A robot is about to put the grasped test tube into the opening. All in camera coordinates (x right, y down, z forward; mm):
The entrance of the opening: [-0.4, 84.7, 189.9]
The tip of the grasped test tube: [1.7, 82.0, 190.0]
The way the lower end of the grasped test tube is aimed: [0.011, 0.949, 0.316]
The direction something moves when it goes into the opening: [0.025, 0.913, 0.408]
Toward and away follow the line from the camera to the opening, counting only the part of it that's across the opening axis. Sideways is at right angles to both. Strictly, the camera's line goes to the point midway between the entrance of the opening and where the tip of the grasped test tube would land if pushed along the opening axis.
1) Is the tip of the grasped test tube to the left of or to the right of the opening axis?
right

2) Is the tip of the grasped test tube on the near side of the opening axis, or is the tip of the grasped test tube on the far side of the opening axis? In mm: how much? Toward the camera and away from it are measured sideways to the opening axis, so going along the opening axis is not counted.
1.1 mm to the far side

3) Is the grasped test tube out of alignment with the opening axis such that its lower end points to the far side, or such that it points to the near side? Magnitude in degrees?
5.6° to the near side

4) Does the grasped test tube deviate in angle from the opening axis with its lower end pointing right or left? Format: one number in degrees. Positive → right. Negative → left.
-1.0
